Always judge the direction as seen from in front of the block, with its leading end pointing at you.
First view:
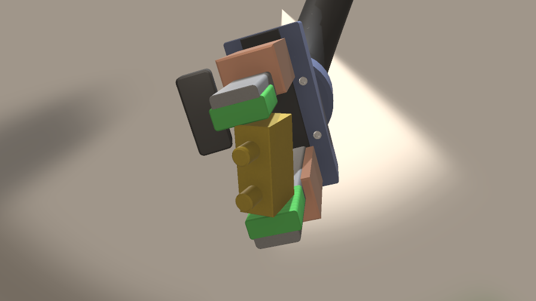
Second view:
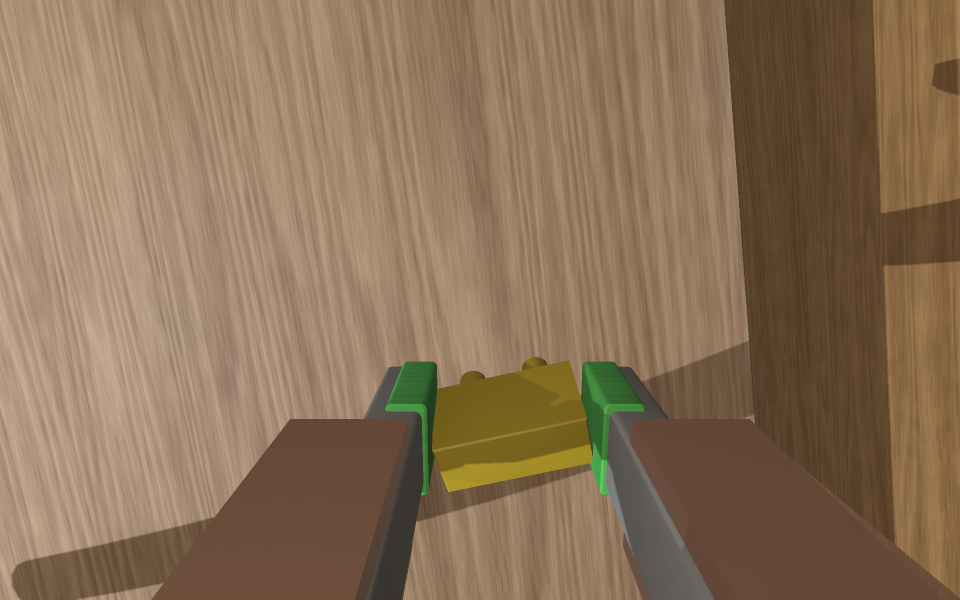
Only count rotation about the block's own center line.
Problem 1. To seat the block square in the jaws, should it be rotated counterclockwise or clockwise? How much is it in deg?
13.1 deg counterclockwise
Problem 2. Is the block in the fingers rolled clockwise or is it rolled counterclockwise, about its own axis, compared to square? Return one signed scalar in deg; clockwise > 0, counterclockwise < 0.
13.1
